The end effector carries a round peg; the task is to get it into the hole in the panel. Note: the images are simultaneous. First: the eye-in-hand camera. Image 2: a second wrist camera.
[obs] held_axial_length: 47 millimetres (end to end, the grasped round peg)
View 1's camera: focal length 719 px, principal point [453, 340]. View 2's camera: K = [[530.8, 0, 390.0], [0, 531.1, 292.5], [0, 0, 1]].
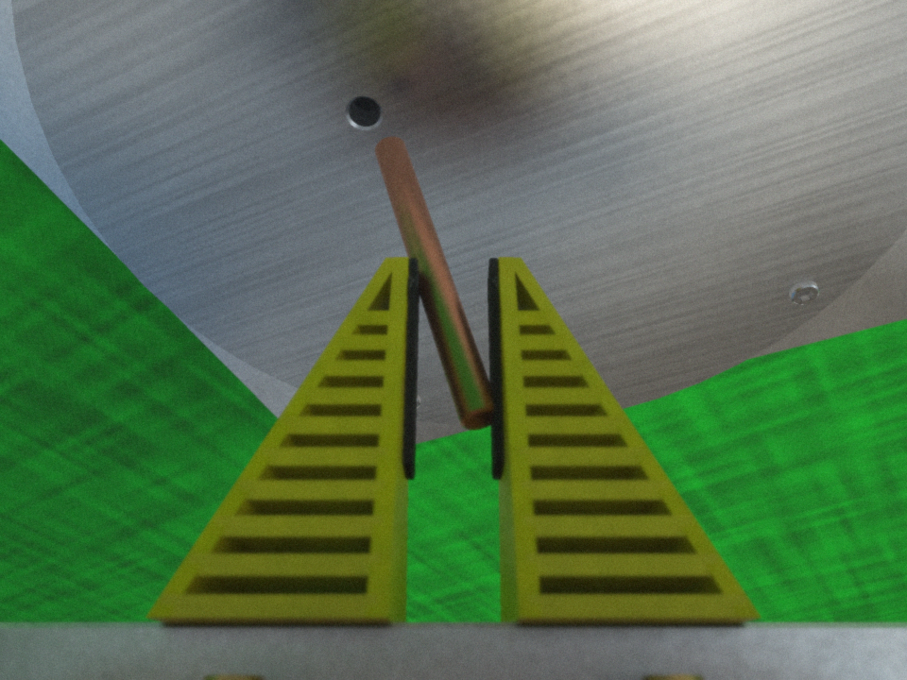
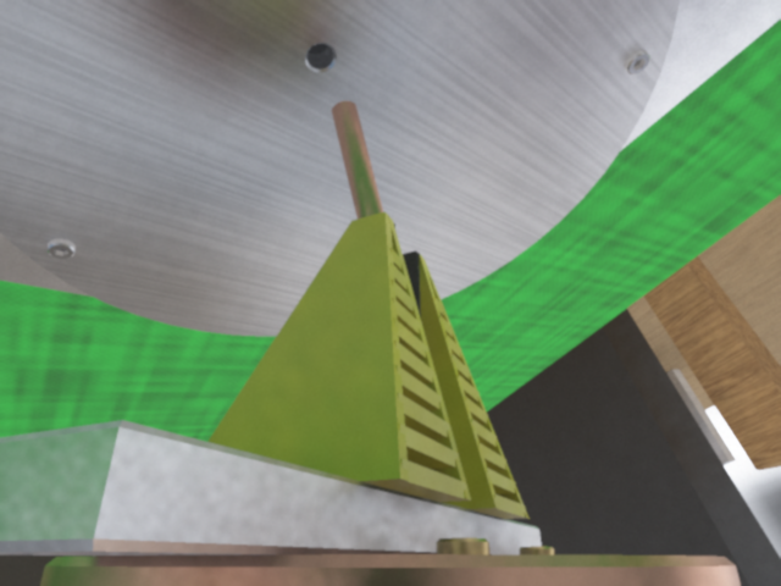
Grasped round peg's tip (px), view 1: [389, 147]
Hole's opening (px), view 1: [364, 113]
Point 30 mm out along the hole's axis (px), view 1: [344, 232]
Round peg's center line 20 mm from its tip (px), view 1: [422, 245]
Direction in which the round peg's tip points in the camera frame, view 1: [-0.26, -0.79, 0.55]
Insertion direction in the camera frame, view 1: [0.00, -0.72, 0.69]
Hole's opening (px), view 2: [320, 58]
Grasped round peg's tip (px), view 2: [343, 107]
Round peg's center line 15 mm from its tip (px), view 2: [361, 180]
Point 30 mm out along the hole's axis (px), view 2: [357, 167]
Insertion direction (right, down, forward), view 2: [-0.26, -0.80, 0.54]
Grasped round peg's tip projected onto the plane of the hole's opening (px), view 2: [332, 76]
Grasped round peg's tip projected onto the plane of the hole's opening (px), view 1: [393, 114]

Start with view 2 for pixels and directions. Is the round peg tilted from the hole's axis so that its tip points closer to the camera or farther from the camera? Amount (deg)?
17.1° closer

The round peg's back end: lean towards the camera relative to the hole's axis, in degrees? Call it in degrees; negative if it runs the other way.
-17.1

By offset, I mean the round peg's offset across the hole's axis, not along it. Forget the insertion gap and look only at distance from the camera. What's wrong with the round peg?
Too far from the camera.

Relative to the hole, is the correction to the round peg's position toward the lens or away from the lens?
Toward the lens

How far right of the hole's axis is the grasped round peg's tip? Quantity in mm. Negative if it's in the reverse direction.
1.0

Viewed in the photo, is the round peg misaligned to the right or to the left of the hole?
Right

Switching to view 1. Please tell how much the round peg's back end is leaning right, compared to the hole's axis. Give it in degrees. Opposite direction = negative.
16.8

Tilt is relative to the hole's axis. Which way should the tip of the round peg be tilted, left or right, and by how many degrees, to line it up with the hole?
Right, 16.8 degrees
